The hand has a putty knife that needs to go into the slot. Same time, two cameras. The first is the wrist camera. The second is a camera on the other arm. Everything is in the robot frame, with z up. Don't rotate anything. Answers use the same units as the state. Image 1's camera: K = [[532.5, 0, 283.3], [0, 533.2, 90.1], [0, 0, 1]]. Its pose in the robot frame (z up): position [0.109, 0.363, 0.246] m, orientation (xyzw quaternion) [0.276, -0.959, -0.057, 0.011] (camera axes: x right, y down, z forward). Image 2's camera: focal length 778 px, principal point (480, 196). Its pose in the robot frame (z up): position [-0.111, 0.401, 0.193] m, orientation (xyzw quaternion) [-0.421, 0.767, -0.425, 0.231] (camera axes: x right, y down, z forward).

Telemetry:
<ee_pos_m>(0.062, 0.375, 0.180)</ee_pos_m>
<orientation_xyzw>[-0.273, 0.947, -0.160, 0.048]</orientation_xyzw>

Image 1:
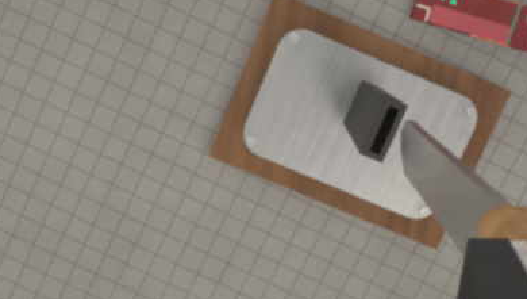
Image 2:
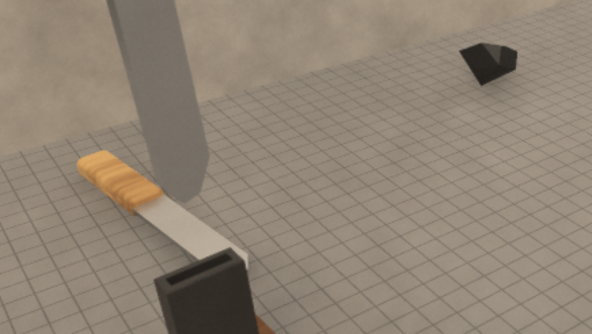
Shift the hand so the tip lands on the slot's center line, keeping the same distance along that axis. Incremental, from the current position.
(0.001, 0.002, 0.000)
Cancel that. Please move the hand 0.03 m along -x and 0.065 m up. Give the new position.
(0.032, 0.375, 0.245)
